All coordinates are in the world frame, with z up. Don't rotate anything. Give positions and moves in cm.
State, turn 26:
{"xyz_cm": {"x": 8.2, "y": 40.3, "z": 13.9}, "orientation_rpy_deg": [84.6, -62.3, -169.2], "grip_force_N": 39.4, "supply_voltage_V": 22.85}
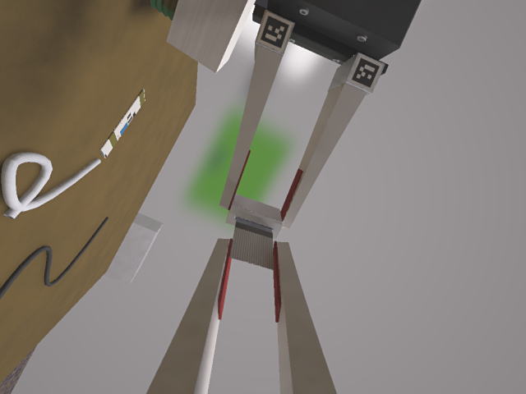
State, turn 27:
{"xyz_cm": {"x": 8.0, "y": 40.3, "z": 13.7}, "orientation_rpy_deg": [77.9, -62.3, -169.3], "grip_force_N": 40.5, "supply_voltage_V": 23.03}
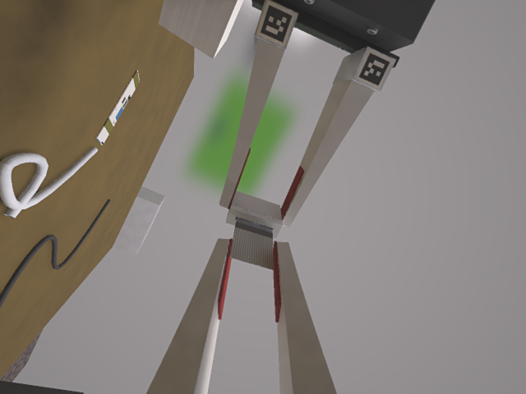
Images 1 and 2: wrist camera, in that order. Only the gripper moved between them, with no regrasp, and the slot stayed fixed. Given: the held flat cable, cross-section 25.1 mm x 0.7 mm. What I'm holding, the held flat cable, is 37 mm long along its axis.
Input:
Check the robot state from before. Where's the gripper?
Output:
{"x": 8.0, "y": 40.3, "z": 13.7}
